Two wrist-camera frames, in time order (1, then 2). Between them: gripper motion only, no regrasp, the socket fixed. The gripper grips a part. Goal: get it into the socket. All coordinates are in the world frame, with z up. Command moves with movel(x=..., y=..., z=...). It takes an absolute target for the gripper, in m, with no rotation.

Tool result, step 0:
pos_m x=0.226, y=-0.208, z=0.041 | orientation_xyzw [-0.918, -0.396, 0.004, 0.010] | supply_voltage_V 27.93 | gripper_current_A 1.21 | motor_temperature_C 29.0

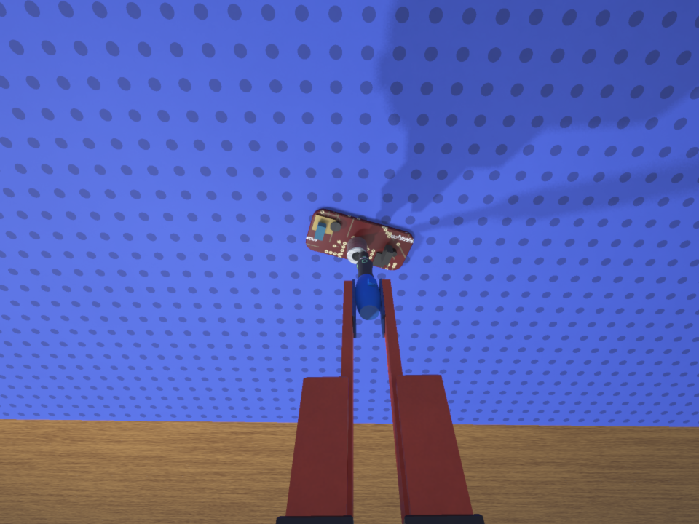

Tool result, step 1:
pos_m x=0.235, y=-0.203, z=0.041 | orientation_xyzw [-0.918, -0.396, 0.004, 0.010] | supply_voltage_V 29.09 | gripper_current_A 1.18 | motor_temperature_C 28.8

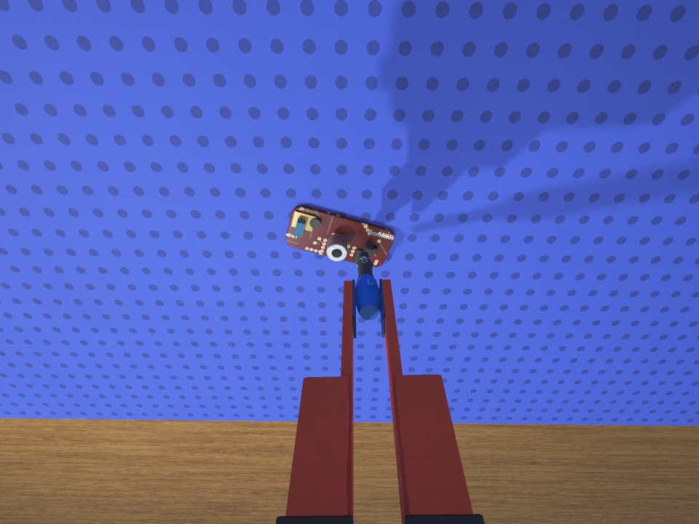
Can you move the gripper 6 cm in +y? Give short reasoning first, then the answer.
Now at x=0.235, y=-0.203, z=0.041
Move by x=0.000, y=0.060, z=0.000
x: 0.235 + 0.000 = 0.235
y: -0.203 + 0.060 = -0.143
z: 0.041 + 0.000 = 0.041
Answer: movel(x=0.235, y=-0.143, z=0.041)
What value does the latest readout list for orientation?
[-0.918, -0.396, 0.004, 0.010]
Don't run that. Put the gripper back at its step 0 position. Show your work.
Now at x=0.235, y=-0.203, z=0.041
Move by x=-0.009, y=-0.005, z=0.000
x: 0.235 - 0.009 = 0.226
y: -0.203 - 0.005 = -0.208
z: 0.041 + 0.000 = 0.041
Answer: movel(x=0.226, y=-0.208, z=0.041)
